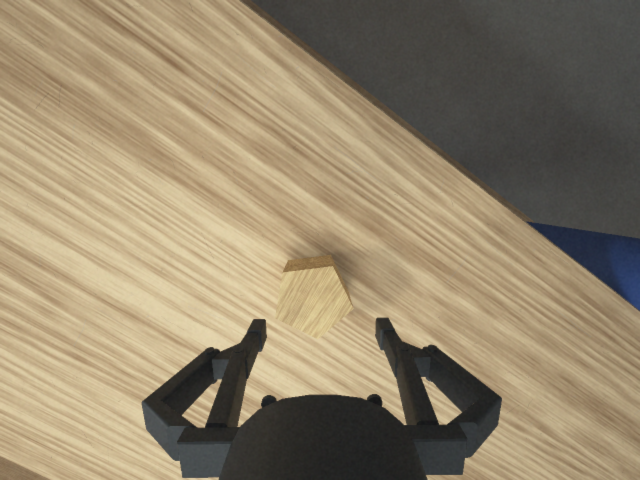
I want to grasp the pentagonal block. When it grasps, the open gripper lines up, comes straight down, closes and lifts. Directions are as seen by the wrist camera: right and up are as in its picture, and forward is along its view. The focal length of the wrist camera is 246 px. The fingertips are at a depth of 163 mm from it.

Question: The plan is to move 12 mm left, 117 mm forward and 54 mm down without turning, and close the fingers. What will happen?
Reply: The fingers miss it, and close on air.

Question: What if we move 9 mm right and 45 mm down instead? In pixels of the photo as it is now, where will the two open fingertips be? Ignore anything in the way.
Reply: (279, 396) and (388, 395)

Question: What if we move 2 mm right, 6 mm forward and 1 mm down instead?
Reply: (271, 326) and (376, 325)

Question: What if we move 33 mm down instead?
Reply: (266, 377) and (375, 376)

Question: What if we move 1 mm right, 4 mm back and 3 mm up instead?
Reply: (266, 326) and (378, 325)

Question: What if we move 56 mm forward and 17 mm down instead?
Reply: (280, 324) and (361, 323)

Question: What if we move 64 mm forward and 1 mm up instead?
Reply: (281, 303) and (359, 302)

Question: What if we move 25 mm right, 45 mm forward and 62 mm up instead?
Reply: (307, 235) and (393, 234)

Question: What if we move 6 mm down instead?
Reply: (266, 337) and (375, 335)
